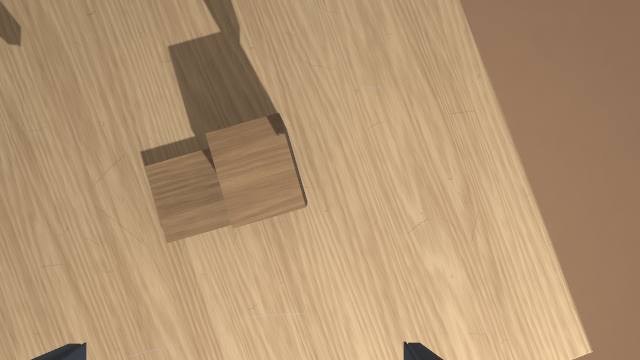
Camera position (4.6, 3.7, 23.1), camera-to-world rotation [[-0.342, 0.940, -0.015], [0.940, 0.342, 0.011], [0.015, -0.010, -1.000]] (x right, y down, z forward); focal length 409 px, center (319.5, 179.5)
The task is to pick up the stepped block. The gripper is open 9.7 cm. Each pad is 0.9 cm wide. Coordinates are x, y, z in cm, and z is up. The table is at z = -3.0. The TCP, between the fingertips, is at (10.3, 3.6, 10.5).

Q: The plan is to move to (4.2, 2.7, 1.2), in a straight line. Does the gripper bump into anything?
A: No

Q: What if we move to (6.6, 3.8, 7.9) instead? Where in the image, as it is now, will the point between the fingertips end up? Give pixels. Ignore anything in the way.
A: (297, 234)

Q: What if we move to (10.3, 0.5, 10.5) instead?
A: (150, 322)

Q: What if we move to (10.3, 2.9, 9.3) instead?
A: (230, 334)

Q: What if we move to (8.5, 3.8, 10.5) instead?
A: (273, 302)
